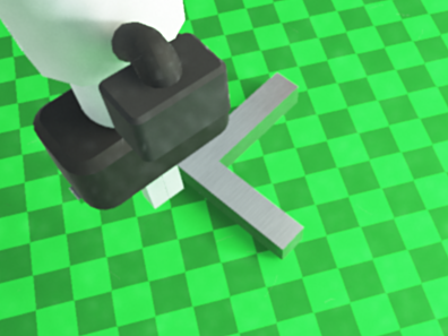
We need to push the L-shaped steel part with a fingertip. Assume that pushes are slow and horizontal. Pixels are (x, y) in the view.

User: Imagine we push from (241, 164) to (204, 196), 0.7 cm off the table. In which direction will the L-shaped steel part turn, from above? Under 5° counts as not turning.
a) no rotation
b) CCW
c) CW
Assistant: a
